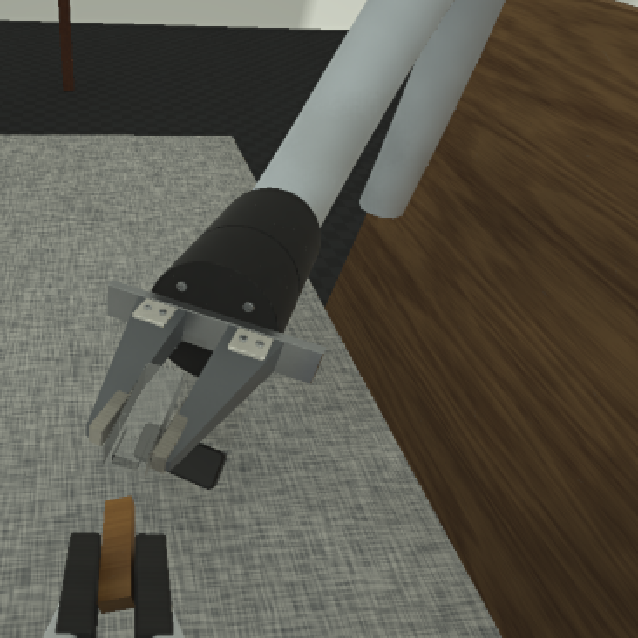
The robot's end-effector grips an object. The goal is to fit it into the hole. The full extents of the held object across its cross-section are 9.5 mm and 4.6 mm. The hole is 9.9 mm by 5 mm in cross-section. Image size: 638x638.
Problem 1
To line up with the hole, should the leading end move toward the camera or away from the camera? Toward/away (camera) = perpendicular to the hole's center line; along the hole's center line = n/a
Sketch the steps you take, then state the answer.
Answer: Leading end at [120, 503], hole at [124, 462]
Gap along the axis ≈ 14.2 mm
Pushed straight in, it lands at [133, 471]
Its miss has a component of 4.1 px away from the camera
Scale that way ≈ 1.65 px/mm
Offset = 4.1 / 1.65 = 2.5 mm
=> toward
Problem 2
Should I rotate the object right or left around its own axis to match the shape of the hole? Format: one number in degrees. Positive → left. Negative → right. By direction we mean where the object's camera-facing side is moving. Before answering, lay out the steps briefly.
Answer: Across its leading end, its midline runs from [106, 506] to [133, 500]
Matched to the hole, that would run from [106, 502] to [133, 504]
So it's rolled about 20° left
=> -20
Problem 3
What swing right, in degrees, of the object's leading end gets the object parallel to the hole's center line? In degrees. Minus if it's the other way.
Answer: 14
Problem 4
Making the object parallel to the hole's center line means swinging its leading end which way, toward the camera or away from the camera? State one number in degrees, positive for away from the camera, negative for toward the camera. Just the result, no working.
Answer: -19
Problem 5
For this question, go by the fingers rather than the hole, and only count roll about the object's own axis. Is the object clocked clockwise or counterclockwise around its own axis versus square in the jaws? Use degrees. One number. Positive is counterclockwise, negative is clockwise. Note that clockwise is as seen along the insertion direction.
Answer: 16
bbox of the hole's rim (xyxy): [111, 454, 138, 471]
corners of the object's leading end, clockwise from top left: [104, 500], [131, 495], [135, 505], [108, 511]
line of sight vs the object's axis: 42°
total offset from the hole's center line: 5.0 mm
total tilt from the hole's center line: 24°
